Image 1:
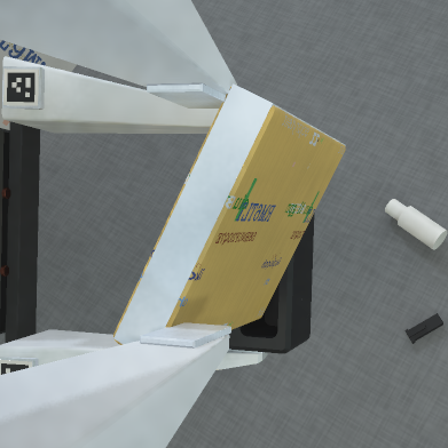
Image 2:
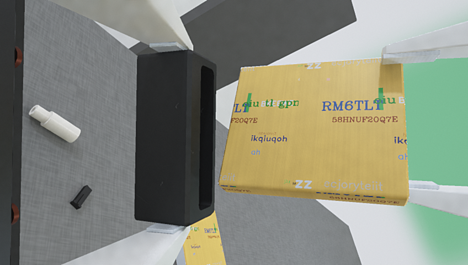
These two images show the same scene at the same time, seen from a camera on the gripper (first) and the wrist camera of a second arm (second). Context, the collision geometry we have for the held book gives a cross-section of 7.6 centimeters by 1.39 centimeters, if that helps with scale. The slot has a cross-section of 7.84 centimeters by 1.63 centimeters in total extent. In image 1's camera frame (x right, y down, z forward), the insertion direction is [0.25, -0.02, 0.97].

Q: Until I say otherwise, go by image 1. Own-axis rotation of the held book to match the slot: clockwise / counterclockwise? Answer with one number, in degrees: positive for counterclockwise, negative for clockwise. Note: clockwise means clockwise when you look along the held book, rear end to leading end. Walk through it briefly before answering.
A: Across its leading end, its midline runs from [246, 310] to [331, 139]
Matched to the slot, that would run from [285, 322] to [291, 129]
So it's rolled about 25° clockwise
Answer: 25

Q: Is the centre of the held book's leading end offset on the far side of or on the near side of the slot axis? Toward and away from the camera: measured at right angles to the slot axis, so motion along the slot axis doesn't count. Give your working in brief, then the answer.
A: Image 1: leading end at [288, 226], slot at [261, 242]
Image 2: leading end at [233, 126], slot at [206, 137]
Let g be the gap along the axis, d the offset away from image 1's camera, and s the offset downward in image 1
s ≈ -5.8 mm
In image 1 it looks -10.7 mm out along the axis: 0.33 g + 0.94 d + 0.03 s = -10.7
In image 2 it looks 15.7 mm out along the axis: 0.89 g - 0.45 d + 0.03 s = 15.7
Solving: g = 10.3 mm, d = -14.8 mm
Answer: Near side

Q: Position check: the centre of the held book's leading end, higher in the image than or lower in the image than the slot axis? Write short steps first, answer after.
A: Leading end at [288, 226], slot at [261, 242]
Gap along the axis ≈ 10.3 mm
Pushed straight in, it lands at [295, 226]
Its miss has a component of 14.2 px toward the top of the picture
Scale that way ≈ 2.46 px/mm
Offset = 14.2 / 2.46 = 5.8 mm
Answer: Higher

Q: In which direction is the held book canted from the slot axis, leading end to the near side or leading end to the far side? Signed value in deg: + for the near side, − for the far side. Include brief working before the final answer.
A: If it were straight, the held book would be seen about 17° from end-on
It's seen about 17° from end-on
Its rear end leans 17 - 17 = 0°
Answer: 0

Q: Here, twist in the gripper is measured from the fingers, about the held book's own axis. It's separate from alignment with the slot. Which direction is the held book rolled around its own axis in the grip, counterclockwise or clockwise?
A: Clockwise
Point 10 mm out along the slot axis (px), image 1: [253, 242]
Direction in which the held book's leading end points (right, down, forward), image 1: [0.25, -0.02, 0.97]
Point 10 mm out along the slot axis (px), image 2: [223, 137]
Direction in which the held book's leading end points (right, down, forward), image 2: [-0.93, -0.01, 0.37]
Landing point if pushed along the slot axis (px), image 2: [217, 126]
